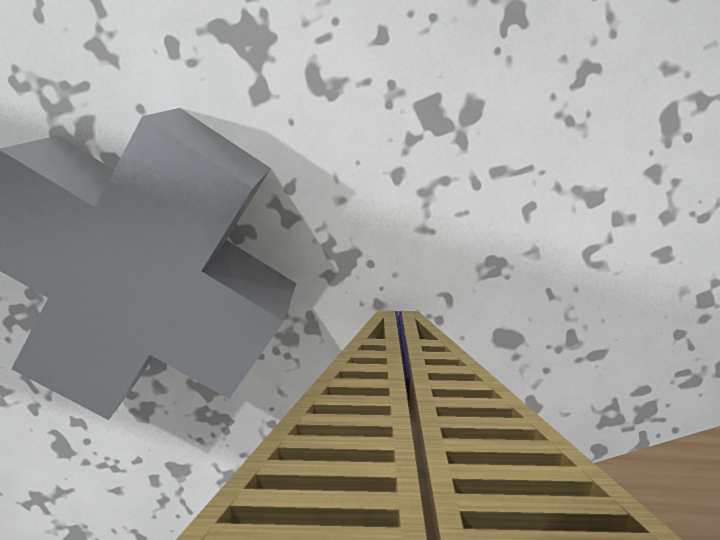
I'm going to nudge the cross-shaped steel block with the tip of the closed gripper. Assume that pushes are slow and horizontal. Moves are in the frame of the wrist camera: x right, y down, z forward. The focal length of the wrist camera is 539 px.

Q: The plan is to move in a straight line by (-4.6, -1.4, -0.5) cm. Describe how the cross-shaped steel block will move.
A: It slides along with almost no turn.

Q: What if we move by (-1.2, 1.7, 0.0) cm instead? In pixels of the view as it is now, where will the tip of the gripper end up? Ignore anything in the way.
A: (355, 385)
